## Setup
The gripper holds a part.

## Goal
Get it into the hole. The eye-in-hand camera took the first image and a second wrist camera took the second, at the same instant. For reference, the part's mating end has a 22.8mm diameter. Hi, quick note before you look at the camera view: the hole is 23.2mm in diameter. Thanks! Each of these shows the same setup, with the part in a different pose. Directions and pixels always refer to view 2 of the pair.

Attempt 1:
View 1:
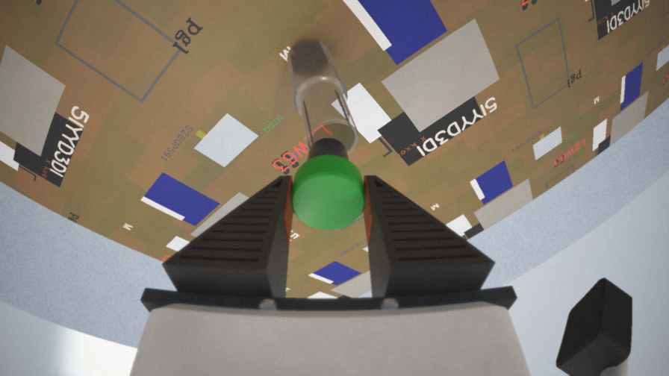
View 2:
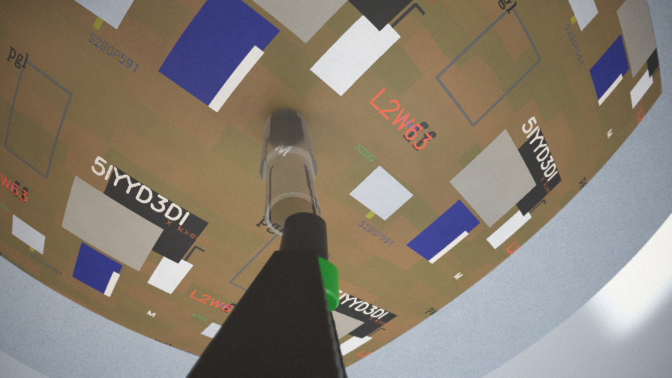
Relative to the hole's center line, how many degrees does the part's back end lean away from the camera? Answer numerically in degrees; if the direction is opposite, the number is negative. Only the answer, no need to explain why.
11

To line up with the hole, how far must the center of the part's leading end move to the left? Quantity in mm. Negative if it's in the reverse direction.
5.7

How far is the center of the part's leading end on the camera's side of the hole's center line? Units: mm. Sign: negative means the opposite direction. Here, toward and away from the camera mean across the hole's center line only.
-3.2

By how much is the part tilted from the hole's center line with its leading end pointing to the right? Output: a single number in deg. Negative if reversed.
9

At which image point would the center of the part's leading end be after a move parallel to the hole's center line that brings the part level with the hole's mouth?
(304, 220)

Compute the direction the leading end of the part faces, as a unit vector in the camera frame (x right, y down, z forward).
[0.00, -0.72, 0.69]

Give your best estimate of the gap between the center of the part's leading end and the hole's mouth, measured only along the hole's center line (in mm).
4.7 mm

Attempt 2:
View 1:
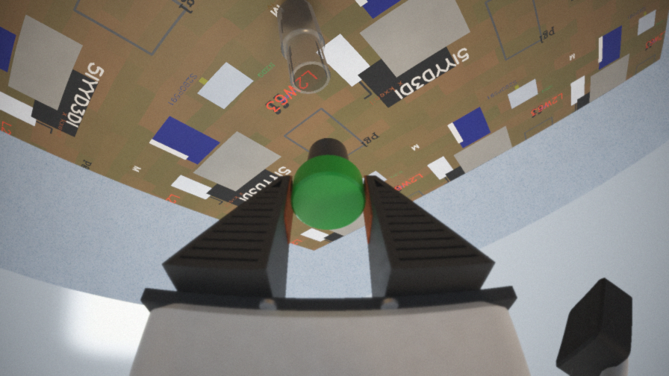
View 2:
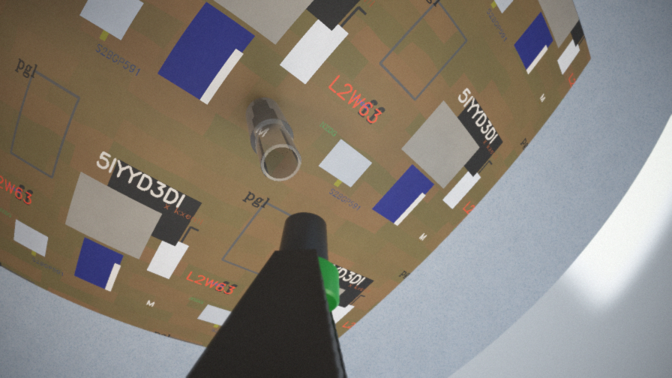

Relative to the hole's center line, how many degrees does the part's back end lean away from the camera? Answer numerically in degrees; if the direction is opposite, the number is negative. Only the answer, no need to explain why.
8

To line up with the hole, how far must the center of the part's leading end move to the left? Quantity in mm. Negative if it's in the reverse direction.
0.1

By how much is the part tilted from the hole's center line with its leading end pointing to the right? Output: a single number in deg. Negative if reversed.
20

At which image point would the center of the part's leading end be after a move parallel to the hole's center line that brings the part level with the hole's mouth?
(281, 163)

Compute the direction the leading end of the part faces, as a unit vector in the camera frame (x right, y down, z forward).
[0.00, -0.72, 0.69]

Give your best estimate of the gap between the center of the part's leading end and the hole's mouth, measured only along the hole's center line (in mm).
69.4 mm

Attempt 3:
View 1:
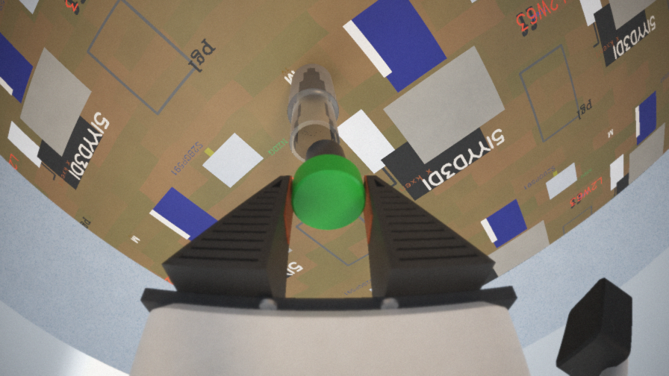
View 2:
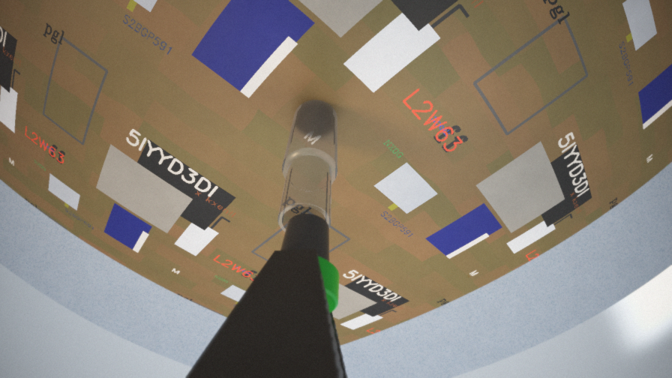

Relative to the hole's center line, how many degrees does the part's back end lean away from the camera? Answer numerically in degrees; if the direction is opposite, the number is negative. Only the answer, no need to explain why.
1

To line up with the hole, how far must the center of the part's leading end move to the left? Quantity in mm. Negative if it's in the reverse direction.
2.2

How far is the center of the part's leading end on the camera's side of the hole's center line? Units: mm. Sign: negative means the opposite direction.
5.9

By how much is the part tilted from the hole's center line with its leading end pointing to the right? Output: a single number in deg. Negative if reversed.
2

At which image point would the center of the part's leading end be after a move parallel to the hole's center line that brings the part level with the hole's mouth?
(309, 215)

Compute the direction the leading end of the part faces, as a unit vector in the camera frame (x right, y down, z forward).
[0.04, -0.69, 0.72]

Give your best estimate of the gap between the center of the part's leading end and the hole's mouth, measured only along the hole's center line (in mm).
8.7 mm

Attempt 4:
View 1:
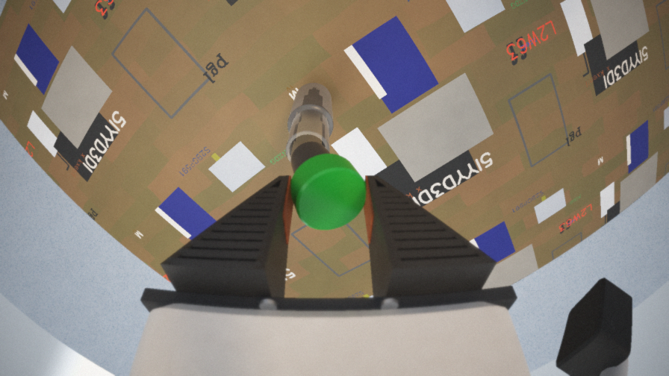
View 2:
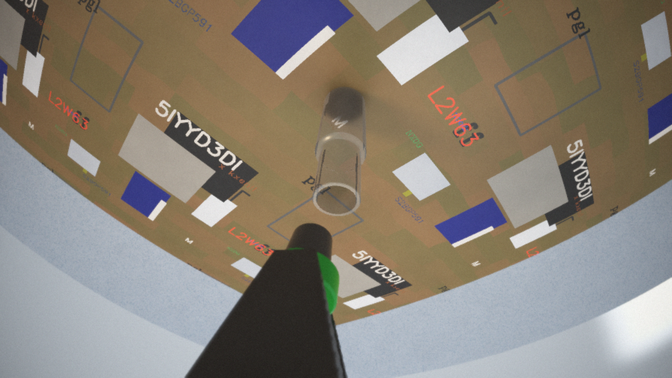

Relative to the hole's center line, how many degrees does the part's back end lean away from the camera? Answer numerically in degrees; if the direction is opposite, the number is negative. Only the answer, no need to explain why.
-16

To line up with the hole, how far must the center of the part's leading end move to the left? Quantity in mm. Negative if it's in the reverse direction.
-10.3

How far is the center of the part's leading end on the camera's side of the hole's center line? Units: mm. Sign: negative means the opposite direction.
0.9

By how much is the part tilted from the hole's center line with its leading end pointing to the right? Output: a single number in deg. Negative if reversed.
3

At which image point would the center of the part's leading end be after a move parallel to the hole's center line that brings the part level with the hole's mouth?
(318, 197)

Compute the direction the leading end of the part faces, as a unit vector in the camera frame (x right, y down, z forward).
[0.09, -0.49, 0.87]

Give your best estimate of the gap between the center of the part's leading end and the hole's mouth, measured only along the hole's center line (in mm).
29.9 mm

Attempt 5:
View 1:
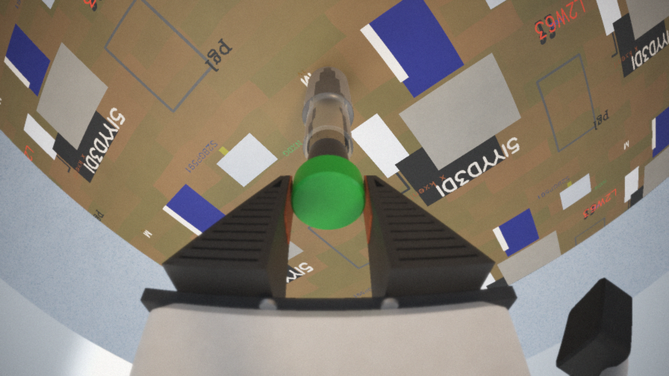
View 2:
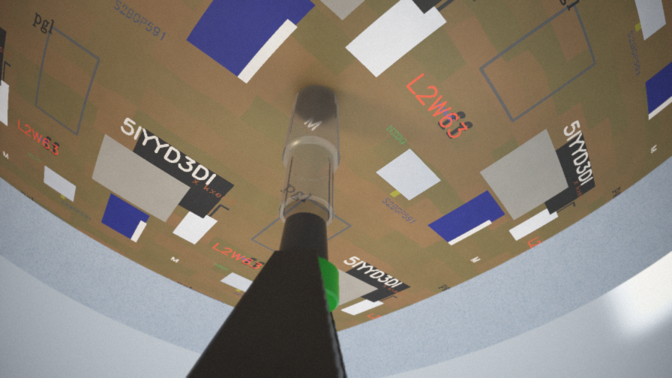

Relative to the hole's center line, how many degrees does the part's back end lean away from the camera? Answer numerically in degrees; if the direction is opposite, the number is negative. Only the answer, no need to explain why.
0

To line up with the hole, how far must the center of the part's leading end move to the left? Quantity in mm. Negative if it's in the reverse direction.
0.0

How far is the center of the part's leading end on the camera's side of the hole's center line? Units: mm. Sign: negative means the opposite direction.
0.0

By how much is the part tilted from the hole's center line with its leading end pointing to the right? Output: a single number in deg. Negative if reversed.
0

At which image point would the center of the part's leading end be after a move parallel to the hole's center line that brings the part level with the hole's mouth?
(306, 215)

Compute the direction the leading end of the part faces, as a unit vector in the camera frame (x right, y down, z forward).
[0.00, -0.72, 0.69]

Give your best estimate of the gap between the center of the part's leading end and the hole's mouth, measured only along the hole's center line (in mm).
7.1 mm

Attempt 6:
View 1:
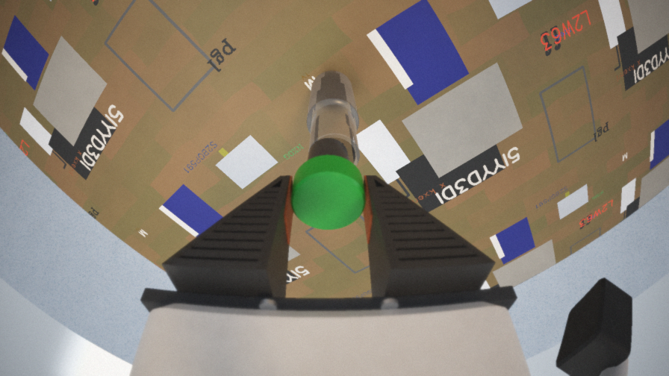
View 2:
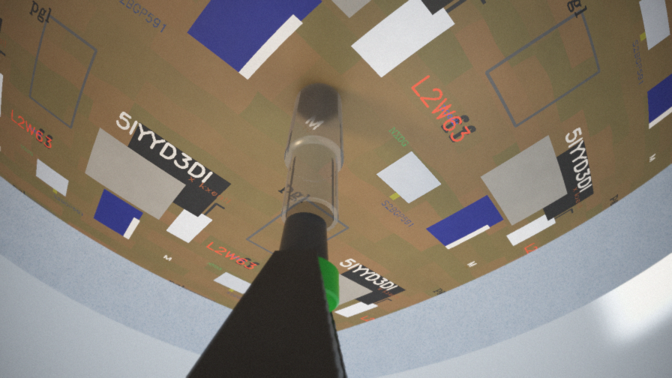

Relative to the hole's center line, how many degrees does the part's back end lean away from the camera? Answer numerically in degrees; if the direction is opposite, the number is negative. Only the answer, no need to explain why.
0

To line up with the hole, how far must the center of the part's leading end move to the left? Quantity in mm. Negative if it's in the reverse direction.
-1.7

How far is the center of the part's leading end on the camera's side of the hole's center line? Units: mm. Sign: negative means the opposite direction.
-3.6

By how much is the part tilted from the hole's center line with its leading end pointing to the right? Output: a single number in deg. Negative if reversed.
0

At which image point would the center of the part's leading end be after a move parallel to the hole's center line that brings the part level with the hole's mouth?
(305, 222)

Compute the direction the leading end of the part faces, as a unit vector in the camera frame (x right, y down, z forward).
[0.00, -0.72, 0.69]

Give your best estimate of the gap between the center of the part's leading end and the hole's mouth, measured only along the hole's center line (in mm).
2.4 mm
